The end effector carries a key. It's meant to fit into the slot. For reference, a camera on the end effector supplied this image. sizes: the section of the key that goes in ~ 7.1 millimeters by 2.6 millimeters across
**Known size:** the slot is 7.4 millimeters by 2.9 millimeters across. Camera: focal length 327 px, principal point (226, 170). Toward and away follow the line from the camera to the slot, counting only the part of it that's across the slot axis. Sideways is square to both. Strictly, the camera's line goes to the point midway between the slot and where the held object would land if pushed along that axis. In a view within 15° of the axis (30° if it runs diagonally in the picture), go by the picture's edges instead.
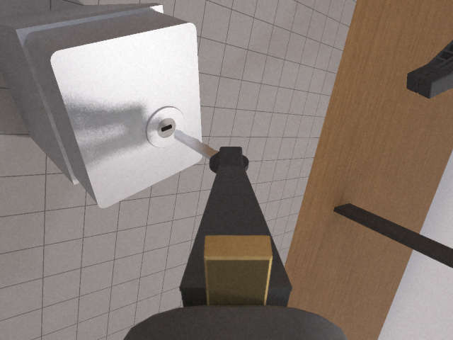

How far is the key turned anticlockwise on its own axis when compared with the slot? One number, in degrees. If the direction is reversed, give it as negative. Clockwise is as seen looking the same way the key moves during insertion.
0
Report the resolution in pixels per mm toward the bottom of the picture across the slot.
1.7
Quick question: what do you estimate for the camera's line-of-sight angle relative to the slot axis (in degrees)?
41
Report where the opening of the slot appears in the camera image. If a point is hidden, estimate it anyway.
(166, 128)
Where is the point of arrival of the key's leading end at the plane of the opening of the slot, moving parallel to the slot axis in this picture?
(168, 127)
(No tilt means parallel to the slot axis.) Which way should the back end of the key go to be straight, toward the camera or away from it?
Toward the camera, by 9°.
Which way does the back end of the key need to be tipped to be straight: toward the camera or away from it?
The back end needs to be tipped toward the camera.
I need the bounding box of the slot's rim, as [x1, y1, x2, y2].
[161, 123, 172, 132]
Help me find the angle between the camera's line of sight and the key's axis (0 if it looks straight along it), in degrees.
52
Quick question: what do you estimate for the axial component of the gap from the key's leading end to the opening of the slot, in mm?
6.6
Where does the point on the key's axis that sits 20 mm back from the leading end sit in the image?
(199, 146)
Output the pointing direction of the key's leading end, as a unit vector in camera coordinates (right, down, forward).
[-0.77, -0.46, 0.45]
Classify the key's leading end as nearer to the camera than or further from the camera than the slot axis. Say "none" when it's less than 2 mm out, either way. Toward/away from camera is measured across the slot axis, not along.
none
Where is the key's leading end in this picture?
(175, 131)
